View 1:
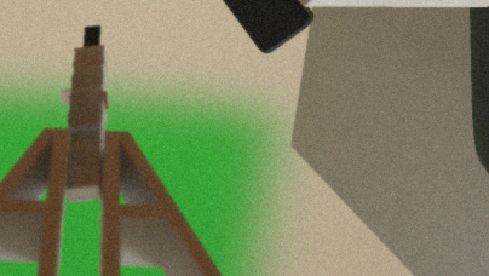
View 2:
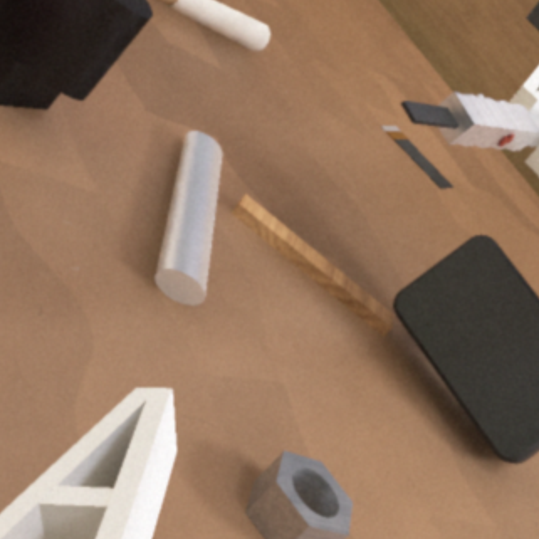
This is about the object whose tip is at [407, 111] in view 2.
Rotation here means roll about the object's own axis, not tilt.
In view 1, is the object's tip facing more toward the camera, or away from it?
Away
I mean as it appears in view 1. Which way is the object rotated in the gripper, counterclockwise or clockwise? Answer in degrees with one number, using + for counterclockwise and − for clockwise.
11
